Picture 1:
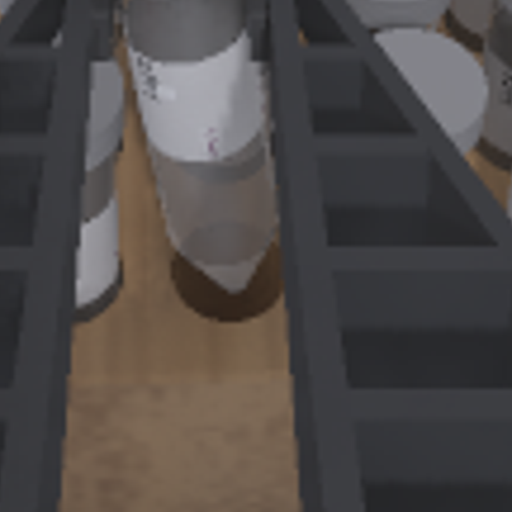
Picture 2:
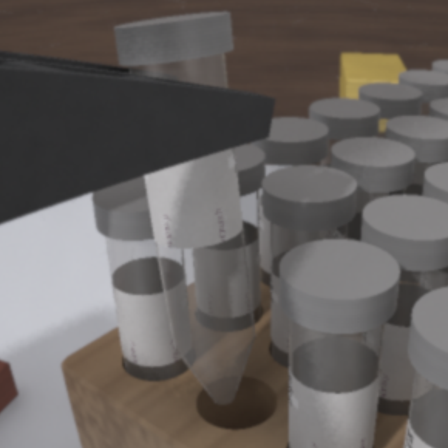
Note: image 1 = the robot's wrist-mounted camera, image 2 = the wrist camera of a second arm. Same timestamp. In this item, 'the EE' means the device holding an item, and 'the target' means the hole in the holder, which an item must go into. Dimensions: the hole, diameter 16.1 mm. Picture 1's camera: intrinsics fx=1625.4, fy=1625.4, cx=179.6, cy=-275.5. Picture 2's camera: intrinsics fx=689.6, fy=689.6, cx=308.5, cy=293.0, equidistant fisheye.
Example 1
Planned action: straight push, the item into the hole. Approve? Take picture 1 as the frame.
No. Tilt the item's top 7 deg to the right, pivoting on its leading end. Shift the item 1 mm to the left and 4 mm away from the viewer. Then guide it straight in.
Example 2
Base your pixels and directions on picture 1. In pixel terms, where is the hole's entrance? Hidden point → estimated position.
(228, 270)
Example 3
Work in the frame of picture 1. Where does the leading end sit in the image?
(234, 279)
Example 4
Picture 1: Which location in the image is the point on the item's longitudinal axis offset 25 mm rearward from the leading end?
(212, 160)
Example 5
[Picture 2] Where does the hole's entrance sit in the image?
(236, 401)
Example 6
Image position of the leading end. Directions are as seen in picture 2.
(224, 399)
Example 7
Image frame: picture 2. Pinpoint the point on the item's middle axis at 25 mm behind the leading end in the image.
(205, 280)
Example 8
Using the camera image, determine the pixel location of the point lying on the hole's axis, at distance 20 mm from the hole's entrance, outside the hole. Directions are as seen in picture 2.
(231, 317)
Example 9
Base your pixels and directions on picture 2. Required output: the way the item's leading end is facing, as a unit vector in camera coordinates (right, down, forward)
[0.07, 0.89, 0.45]
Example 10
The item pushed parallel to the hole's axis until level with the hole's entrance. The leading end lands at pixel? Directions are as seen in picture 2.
(225, 413)
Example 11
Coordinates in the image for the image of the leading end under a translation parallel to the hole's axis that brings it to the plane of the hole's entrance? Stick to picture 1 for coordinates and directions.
(233, 294)
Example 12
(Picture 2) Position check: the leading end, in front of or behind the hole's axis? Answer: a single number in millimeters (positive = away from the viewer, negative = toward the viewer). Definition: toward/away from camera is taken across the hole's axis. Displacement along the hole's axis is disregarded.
-3
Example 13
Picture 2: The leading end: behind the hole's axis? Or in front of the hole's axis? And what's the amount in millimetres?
3 mm in front
